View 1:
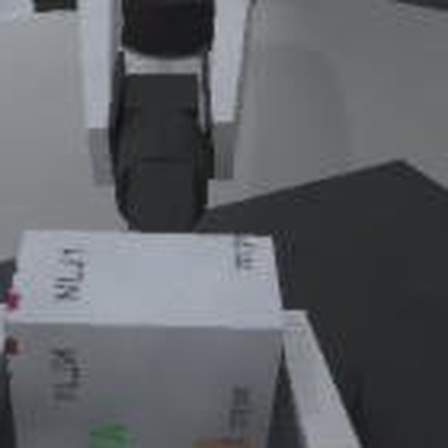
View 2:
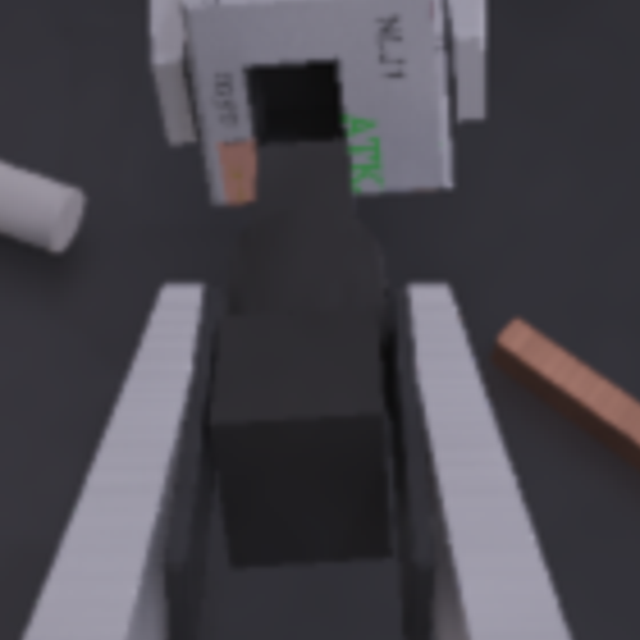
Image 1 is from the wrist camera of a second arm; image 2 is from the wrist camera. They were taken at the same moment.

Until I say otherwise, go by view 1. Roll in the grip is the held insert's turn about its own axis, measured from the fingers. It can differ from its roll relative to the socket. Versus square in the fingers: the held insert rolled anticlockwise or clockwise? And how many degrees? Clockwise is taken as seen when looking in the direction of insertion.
anticlockwise, 4°
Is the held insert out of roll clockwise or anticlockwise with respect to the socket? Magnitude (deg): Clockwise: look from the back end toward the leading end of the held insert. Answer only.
clockwise, 2°
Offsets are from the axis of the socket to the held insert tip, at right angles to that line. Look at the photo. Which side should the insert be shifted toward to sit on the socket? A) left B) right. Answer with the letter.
B
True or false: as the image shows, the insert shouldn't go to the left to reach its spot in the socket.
True
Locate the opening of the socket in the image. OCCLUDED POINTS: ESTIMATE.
(169, 323)
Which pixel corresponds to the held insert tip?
(160, 259)
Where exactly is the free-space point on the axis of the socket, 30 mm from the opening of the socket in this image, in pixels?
(170, 218)
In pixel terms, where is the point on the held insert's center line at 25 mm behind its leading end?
(162, 184)
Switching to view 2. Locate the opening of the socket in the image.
(297, 117)
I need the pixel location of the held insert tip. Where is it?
(308, 185)
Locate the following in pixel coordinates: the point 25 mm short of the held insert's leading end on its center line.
(307, 296)
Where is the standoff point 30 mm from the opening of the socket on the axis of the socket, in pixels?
(292, 231)
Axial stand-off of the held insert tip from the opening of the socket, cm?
1.81 cm
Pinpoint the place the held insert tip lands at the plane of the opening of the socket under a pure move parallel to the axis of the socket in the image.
(310, 121)
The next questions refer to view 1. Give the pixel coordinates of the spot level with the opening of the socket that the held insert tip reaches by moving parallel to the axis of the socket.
(158, 327)
